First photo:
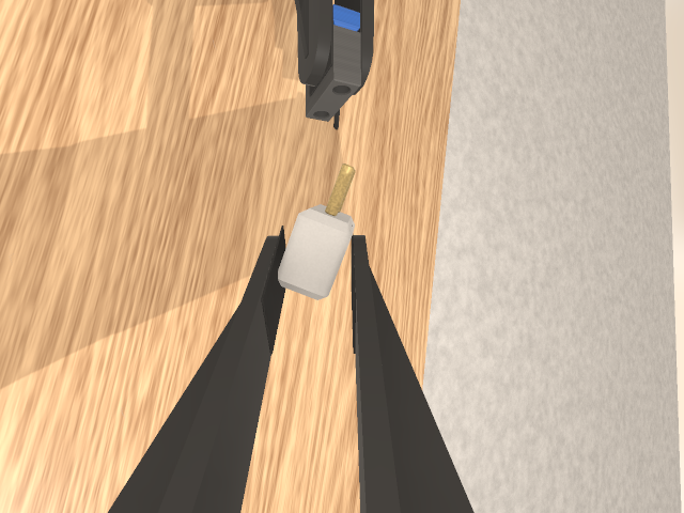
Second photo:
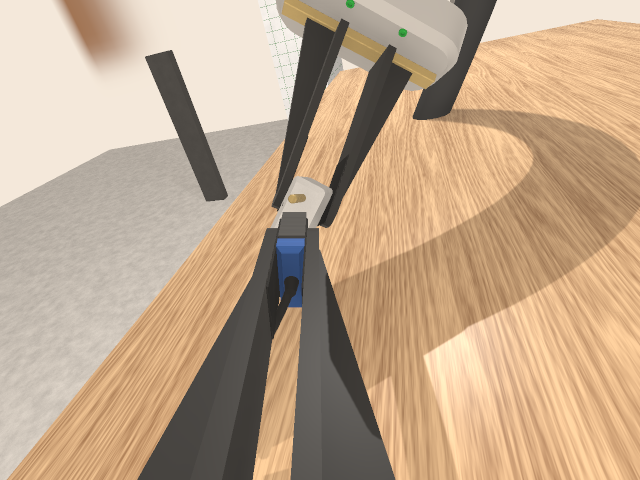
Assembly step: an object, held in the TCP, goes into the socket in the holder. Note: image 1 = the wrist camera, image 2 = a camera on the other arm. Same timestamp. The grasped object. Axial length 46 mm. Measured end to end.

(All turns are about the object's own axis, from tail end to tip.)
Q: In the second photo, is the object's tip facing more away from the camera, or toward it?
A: Toward

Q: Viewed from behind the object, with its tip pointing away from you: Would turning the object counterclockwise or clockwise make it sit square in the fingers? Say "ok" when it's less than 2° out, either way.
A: Clockwise

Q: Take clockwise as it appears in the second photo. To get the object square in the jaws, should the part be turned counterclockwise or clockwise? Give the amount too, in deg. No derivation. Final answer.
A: 3° counterclockwise
